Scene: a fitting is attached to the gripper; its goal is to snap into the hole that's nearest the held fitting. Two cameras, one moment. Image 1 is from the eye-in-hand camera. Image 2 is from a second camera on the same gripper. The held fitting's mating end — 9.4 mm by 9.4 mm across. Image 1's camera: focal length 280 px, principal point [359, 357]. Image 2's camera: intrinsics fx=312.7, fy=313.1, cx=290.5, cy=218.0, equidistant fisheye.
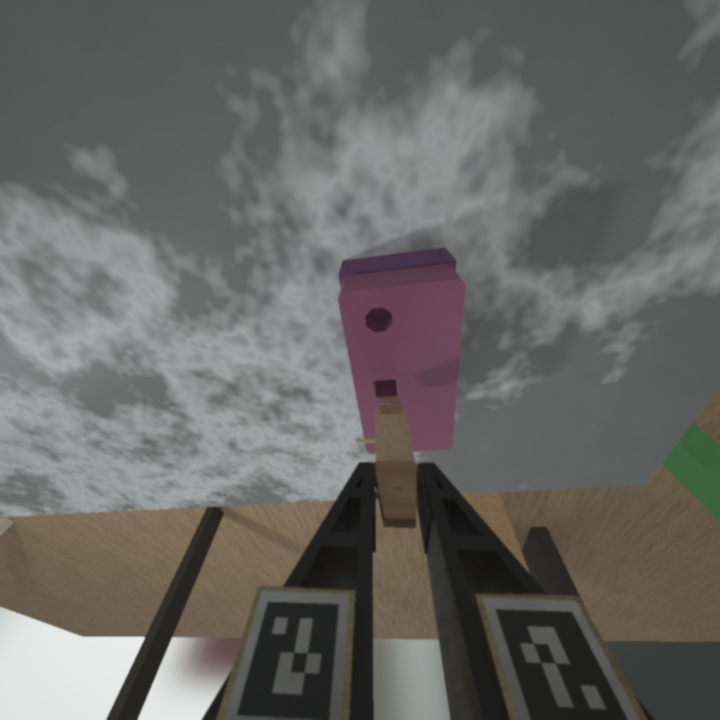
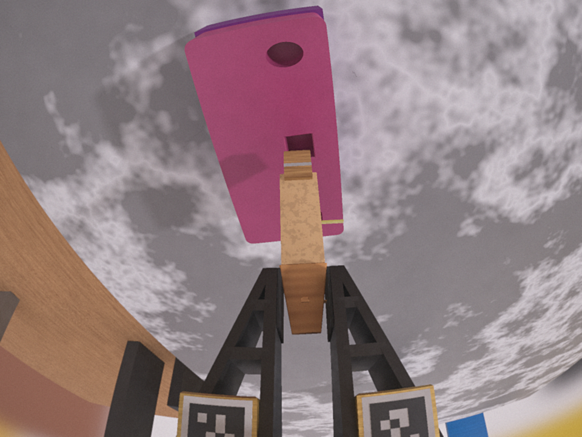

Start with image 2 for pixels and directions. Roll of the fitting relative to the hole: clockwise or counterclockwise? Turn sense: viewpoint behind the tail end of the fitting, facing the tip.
clockwise
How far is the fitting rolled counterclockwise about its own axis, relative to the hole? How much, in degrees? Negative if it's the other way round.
-6
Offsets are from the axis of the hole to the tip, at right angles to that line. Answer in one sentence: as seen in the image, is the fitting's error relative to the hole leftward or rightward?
Its error is leftward.
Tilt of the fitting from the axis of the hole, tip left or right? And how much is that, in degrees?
left, 1°
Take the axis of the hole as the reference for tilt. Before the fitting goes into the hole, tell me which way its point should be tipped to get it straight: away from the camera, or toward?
Away
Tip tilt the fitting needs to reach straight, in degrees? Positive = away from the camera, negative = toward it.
+17°
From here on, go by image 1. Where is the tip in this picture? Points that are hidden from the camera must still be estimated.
[389, 406]
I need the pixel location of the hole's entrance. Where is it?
[386, 389]
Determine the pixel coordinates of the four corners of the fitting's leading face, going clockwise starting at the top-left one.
[379, 397], [399, 397], [399, 415], [379, 415]
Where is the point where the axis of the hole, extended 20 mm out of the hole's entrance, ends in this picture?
[388, 419]
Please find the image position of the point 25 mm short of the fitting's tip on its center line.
[392, 437]
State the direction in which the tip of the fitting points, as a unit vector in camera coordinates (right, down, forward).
[0.06, -0.30, 0.95]
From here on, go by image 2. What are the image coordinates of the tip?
[297, 158]
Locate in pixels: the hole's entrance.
[299, 147]
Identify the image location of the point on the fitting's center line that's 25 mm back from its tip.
[300, 217]
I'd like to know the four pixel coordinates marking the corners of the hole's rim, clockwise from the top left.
[284, 137], [311, 133], [314, 157], [288, 160]
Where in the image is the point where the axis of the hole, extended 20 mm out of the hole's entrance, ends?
[301, 175]
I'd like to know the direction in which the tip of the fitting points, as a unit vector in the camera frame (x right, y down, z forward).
[-0.03, -0.86, 0.51]
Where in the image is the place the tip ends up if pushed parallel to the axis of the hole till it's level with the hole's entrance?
[296, 144]
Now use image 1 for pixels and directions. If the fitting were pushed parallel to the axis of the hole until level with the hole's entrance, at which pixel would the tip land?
[388, 390]
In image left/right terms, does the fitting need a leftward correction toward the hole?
Yes
